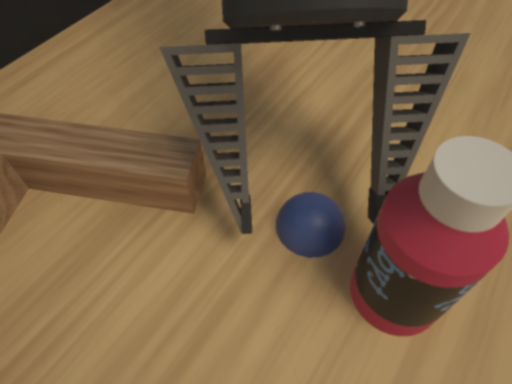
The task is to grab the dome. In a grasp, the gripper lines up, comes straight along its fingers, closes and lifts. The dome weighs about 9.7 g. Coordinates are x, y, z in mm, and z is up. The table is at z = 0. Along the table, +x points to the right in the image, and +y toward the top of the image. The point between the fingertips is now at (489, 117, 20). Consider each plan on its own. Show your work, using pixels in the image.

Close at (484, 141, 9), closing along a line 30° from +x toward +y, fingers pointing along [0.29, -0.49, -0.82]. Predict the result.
Open fingertips: (250, 222) and (340, 177)
Their height above the table: 9 mm
Way in: clear.
The fingers overlap it by 4 mm from their tips.
They meet a corner or a slope.
That's too steep for friction to hold.
Answer: It slips out of the fingers as they lift.

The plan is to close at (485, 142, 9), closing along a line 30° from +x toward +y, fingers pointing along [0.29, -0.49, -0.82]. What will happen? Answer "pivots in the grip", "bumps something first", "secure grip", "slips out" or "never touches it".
Open fingertips: (251, 221) and (340, 176)
Their height above the table: 9 mm
Way in: clear.
The fingers overlap it by 4 mm from their tips.
They meet a corner or a slope.
That's too steep for friction to hold.
Answer: slips out
